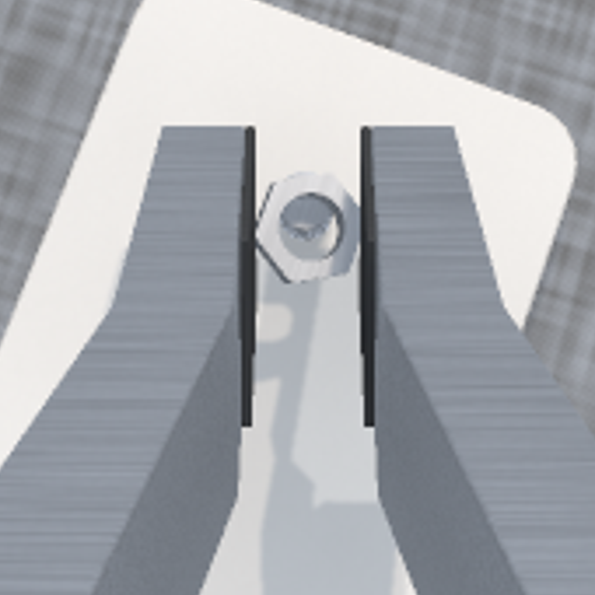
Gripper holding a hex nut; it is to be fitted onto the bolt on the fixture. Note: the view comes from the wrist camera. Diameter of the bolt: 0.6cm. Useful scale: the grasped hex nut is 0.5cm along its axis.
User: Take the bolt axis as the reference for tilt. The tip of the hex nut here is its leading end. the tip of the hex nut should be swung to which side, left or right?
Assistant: right

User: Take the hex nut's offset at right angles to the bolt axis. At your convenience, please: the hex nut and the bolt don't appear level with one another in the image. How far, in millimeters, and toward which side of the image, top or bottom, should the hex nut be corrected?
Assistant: Toward the top, 3 mm
